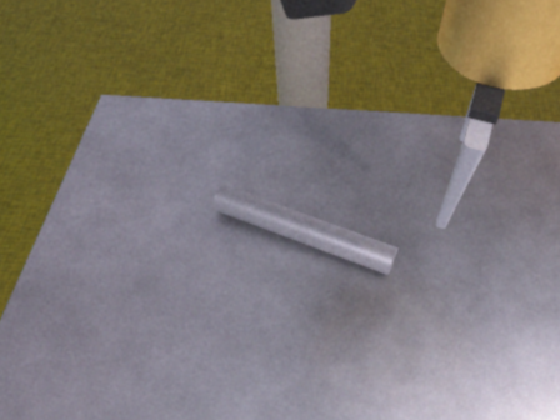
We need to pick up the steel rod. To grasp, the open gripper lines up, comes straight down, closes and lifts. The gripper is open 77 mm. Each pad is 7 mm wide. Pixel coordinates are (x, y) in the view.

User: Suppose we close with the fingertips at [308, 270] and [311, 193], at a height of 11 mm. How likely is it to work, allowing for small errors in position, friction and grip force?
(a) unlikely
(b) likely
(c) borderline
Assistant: c
